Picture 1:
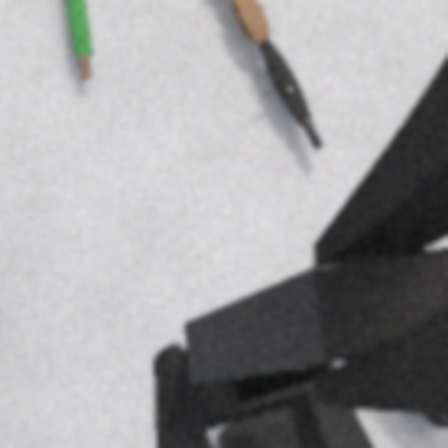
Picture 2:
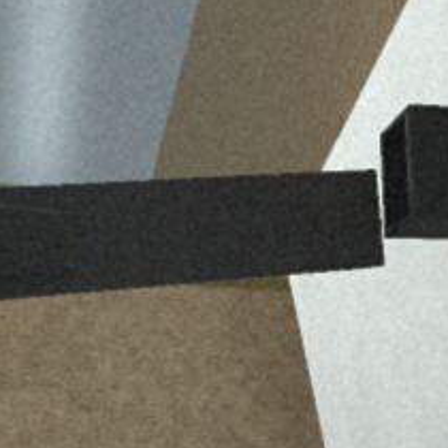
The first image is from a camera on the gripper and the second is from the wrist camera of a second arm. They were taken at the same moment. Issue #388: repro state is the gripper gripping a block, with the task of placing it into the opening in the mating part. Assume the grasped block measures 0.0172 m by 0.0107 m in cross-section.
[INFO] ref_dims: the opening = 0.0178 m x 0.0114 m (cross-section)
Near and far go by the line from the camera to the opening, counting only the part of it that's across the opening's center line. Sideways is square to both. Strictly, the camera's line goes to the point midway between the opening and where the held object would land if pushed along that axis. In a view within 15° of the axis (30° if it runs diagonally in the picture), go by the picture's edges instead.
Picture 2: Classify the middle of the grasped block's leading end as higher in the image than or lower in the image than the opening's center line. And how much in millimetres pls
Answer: 9 mm lower
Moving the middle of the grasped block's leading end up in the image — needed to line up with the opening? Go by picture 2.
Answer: Yes
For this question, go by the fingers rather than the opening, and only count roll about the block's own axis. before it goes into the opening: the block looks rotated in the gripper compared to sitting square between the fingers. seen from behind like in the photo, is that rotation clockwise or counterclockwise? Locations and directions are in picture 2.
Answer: counterclockwise
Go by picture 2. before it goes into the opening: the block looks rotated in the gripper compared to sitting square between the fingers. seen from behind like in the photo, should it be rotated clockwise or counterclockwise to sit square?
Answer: clockwise
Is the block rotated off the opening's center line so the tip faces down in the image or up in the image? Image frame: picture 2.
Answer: Up
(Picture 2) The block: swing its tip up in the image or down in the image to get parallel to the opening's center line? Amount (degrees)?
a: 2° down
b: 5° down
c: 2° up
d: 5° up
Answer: b
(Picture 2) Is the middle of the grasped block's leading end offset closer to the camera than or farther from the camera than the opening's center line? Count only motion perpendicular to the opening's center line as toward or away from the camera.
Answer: Farther
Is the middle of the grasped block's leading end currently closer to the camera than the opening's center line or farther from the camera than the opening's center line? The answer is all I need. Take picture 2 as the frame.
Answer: Farther
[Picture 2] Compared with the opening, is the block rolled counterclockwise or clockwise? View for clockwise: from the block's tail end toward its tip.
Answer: Clockwise
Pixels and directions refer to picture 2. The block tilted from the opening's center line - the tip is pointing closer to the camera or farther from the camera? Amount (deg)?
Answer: 6° farther
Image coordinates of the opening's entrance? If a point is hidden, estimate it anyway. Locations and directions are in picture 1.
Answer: (276, 359)
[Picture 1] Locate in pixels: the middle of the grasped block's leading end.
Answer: (235, 346)
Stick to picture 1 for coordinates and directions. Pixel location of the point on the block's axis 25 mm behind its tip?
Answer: (276, 335)
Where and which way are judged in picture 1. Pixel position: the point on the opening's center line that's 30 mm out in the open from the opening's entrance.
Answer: (350, 327)
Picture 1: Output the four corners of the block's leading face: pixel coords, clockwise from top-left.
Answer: (185, 325), (277, 311), (285, 367), (193, 381)
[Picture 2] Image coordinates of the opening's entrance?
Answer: (394, 173)
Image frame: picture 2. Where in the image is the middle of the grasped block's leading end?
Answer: (369, 220)
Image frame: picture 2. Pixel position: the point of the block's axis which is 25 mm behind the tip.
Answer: (236, 229)
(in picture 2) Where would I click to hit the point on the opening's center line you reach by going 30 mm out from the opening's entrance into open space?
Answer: (229, 165)
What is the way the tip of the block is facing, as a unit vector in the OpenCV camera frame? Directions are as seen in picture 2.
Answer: [0.96, -0.09, 0.26]
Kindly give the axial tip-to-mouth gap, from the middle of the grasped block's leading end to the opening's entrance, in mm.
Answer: 4
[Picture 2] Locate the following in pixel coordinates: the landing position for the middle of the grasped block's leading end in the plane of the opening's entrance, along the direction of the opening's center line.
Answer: (388, 221)
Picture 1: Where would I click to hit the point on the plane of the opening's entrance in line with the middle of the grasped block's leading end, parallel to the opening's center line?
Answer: (228, 350)
